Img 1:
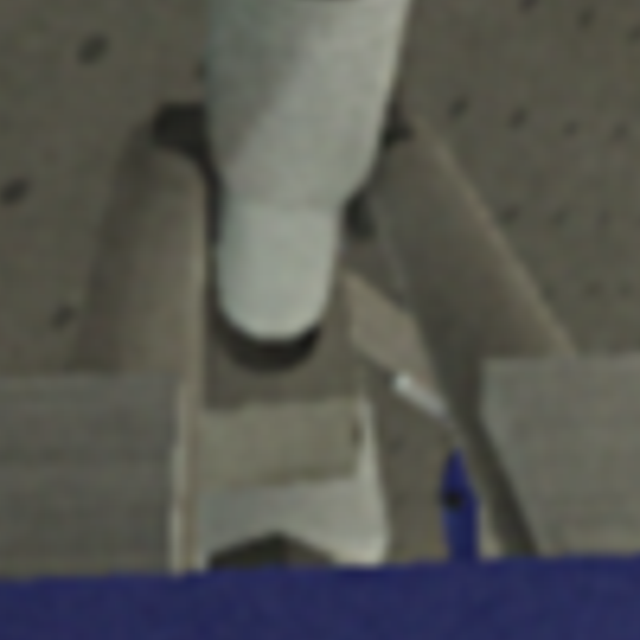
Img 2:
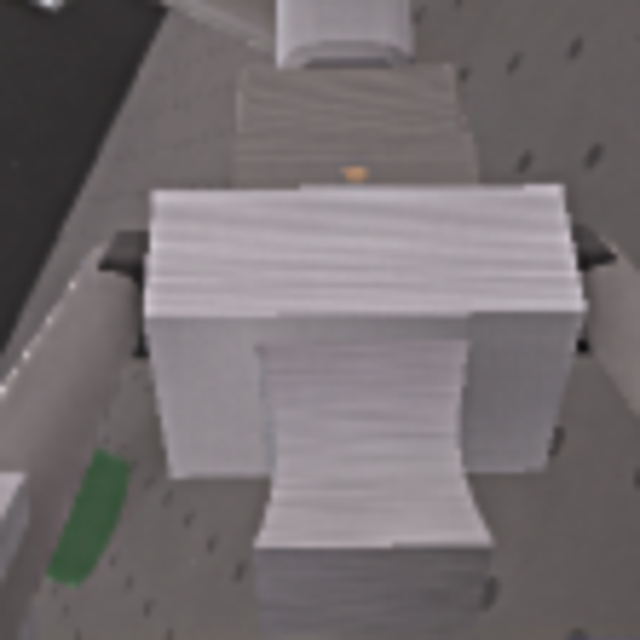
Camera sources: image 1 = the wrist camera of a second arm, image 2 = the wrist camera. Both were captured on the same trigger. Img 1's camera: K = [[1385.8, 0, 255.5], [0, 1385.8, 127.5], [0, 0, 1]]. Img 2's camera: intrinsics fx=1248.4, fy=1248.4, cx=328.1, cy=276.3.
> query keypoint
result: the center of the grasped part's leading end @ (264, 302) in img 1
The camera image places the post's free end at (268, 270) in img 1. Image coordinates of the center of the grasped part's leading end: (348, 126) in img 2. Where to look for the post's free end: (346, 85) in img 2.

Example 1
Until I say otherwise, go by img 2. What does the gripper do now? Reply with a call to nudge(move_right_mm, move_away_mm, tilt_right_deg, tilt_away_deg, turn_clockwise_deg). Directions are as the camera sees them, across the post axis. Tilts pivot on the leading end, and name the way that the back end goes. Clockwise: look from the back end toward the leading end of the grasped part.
nudge(0.0, 0.0, 0, 0, 0)
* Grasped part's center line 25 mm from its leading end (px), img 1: (255, 376)
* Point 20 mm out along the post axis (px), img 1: (260, 336)
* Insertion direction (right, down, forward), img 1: [0.05, -0.58, -0.82]
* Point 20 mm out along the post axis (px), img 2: (350, 176)
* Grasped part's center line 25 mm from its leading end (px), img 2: (353, 249)
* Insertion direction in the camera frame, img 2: [-0.02, -0.77, 0.64]
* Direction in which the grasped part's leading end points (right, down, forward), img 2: [-0.02, -0.77, 0.64]
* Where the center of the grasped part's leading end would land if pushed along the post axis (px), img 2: (346, 85)
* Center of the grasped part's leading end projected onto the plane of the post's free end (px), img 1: (268, 270)
